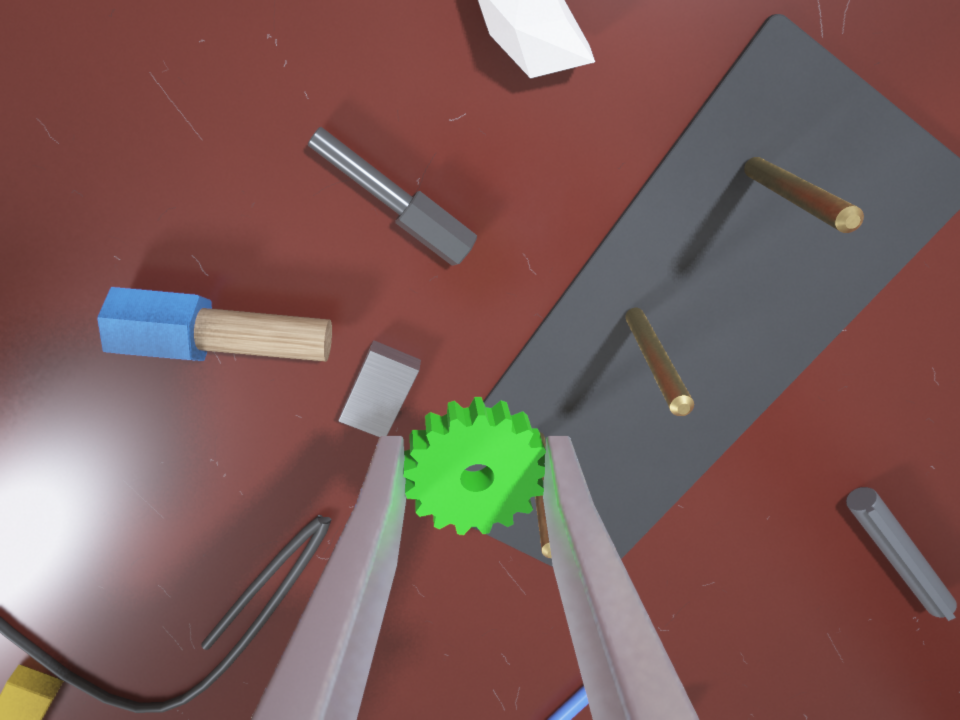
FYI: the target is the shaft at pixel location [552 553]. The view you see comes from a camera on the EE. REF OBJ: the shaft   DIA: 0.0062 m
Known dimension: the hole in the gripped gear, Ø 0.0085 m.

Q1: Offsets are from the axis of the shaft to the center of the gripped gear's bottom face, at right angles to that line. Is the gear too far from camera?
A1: No
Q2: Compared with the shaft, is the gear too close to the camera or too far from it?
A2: Too close
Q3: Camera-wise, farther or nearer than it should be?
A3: Nearer
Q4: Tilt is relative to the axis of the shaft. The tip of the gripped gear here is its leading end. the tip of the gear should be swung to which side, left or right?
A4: right
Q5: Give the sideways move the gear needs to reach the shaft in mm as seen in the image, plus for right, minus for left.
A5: +19 mm
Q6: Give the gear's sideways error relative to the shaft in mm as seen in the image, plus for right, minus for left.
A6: -19 mm
